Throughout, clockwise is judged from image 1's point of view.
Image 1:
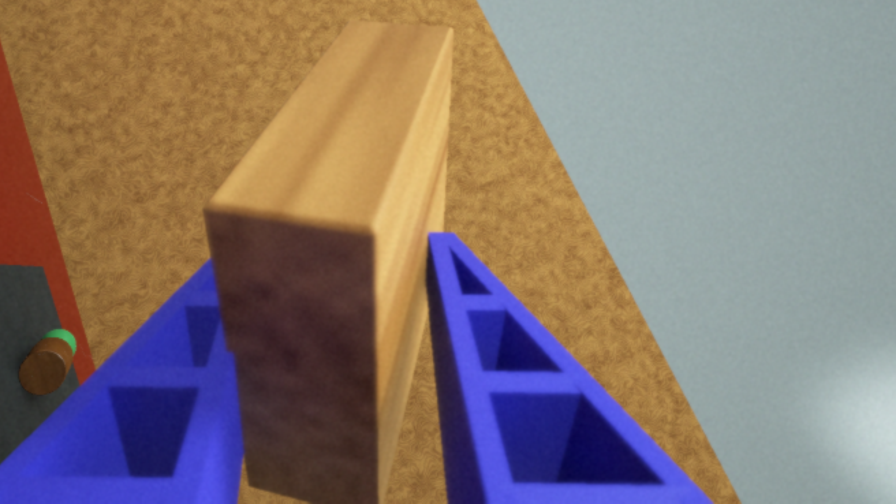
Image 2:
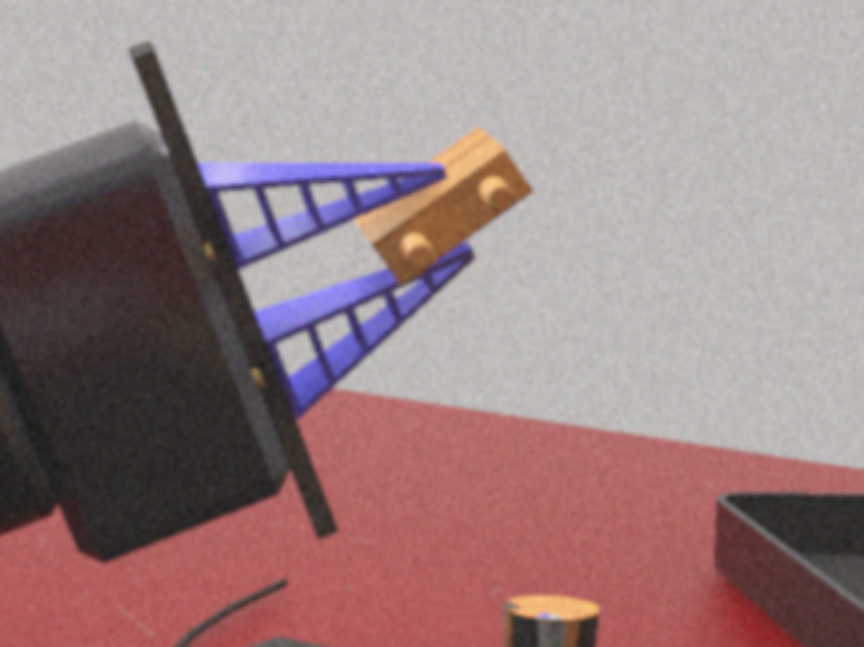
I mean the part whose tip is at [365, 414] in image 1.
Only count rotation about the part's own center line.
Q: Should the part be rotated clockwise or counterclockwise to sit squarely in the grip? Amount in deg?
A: Counterclockwise, 15°
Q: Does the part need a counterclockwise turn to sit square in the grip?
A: Yes
